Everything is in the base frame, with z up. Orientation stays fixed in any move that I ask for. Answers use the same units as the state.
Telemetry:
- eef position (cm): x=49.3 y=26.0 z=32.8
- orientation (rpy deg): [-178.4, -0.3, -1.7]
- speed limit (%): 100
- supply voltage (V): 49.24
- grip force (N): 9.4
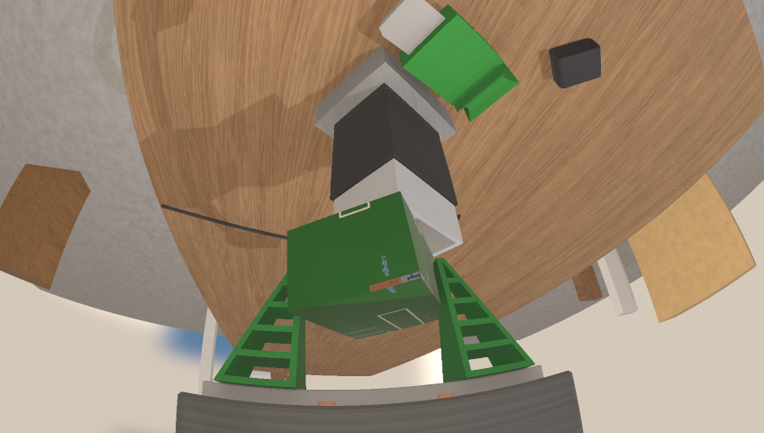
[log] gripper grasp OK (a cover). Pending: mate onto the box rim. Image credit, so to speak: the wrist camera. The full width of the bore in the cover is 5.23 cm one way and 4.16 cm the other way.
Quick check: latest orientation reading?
[-178.4, -0.3, -1.7]
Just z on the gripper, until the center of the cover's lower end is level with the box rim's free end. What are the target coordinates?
x=49.3 y=26.0 z=31.9
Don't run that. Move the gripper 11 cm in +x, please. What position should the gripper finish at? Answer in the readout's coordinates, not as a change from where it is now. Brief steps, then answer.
Now at x=49.3 y=26.0 z=32.8
Move by x=11.0 y=0.0 z=0.0
x: 49.3 + 11.0 = 60.3
y: 26.0 + 0.0 = 26.0
z: 32.8 + 0.0 = 32.8
So: x=60.3 y=26.0 z=32.8
